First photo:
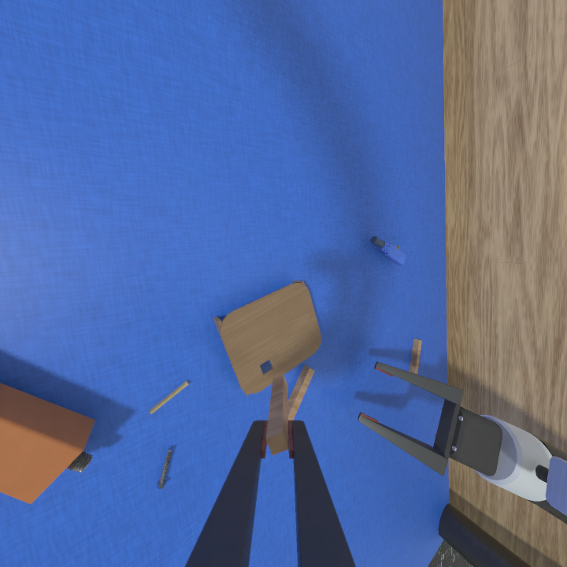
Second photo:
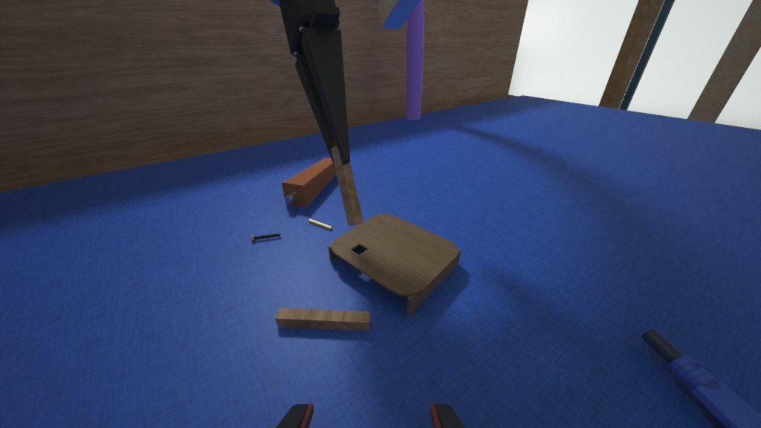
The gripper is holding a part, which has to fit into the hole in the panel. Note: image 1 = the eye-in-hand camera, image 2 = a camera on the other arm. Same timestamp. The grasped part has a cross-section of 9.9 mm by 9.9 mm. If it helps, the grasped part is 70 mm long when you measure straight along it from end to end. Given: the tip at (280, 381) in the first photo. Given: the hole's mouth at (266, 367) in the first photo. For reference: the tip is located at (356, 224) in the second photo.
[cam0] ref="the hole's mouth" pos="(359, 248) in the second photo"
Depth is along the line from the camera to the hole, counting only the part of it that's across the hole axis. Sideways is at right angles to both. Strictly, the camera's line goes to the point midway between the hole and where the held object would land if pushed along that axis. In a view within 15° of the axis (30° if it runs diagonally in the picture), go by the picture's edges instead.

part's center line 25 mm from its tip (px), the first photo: (279, 397)
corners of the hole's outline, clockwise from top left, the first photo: (260, 365), (269, 359), (273, 368), (263, 375)
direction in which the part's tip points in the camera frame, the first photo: [0.00, 0.00, 1.00]
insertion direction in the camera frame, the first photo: [-0.53, -0.04, 0.85]
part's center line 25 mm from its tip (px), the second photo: (349, 197)
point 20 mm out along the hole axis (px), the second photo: (358, 231)
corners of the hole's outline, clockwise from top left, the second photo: (350, 249), (359, 243), (367, 248), (359, 254)
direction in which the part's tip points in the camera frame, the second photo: [0.22, 0.98, 0.04]
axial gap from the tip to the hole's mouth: 27.5 mm
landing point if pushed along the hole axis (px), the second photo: (357, 248)
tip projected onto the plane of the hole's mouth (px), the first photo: (266, 368)

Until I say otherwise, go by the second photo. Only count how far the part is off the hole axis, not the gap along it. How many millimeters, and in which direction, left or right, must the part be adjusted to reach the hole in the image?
1.5 mm, right

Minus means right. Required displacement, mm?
-1.5 mm

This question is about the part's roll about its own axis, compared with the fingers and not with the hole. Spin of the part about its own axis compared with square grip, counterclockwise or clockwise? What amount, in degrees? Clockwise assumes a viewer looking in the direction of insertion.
Unclear from this view: probably between 12° counterclockwise and 41° counterclockwise. A closer look or another angle would help.

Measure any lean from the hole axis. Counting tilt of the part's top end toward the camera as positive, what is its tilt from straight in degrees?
-31°

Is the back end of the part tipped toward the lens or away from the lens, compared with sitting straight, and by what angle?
Away from the lens, 31°

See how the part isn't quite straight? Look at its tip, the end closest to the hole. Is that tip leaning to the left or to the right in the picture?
Right

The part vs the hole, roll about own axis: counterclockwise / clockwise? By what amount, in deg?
Hard to tell from this view: somewhere between 18° clockwise and 10° counterclockwise. A closer look or another angle would help.

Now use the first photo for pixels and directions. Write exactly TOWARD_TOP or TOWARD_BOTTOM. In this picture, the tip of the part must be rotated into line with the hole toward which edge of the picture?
TOWARD_BOTTOM

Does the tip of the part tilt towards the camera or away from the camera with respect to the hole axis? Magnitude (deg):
25° away

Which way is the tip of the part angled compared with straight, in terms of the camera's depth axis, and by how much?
Away from the camera, 25°

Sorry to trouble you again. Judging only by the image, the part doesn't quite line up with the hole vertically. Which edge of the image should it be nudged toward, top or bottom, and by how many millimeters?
Top, 1.4 mm

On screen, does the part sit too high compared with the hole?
No
